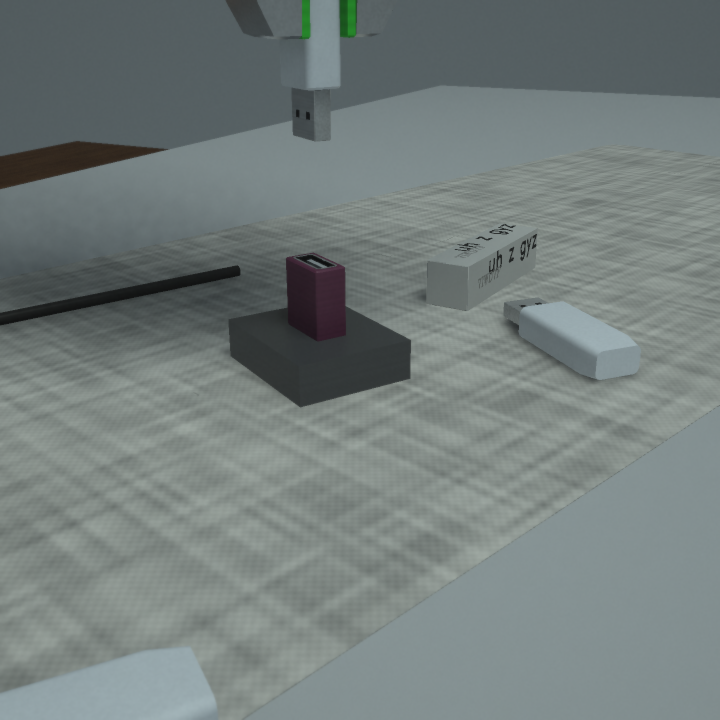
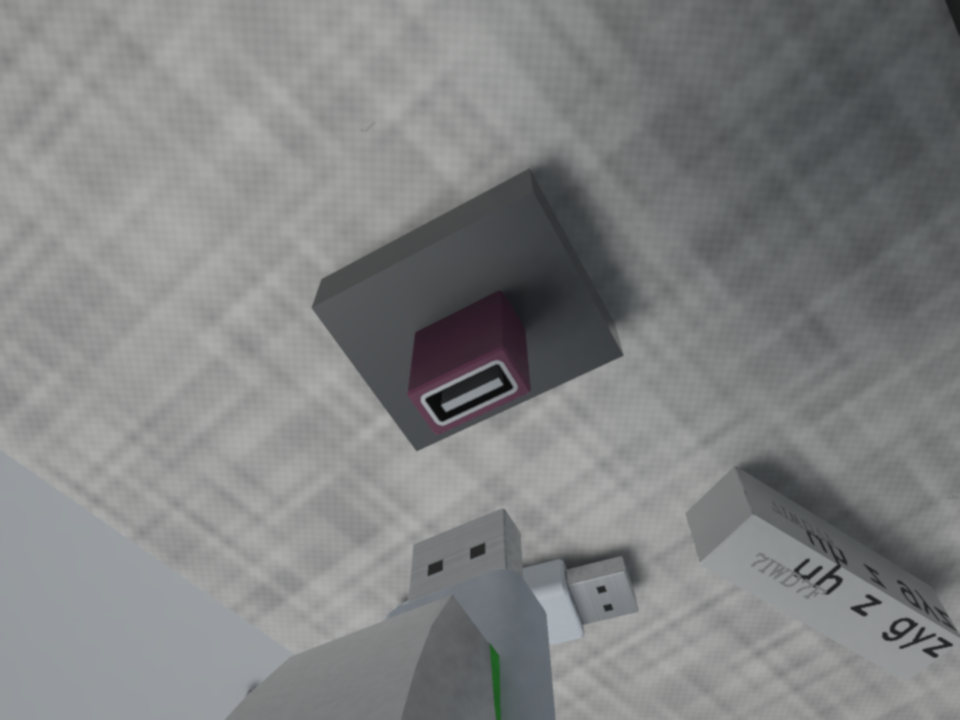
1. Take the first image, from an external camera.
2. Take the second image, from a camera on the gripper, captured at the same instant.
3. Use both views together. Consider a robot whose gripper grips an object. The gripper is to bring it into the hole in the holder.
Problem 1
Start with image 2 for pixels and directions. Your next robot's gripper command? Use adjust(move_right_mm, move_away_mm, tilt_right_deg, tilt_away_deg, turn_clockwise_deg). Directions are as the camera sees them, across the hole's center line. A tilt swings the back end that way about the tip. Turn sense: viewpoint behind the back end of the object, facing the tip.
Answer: adjust(0.0, 0.0, 0, 0, -1)

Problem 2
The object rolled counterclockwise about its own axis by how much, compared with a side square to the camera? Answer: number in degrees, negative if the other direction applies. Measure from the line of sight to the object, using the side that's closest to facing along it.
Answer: 29
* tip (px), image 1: [311, 137]
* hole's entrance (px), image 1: [314, 261]
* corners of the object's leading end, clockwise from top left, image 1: [292, 135], [308, 134], [331, 140], [315, 141]
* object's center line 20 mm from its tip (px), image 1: [309, 51]
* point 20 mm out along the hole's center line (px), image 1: [312, 183]
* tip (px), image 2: [466, 538]
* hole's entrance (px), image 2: [469, 393]
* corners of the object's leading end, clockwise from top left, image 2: [412, 543], [504, 506], [521, 532], [431, 569]
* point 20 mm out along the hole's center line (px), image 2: [467, 478]
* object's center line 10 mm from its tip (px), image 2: [465, 601]
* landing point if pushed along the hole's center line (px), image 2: [469, 393]
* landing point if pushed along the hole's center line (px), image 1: [314, 261]

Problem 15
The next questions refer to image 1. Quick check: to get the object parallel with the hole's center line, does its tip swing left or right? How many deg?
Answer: 0°
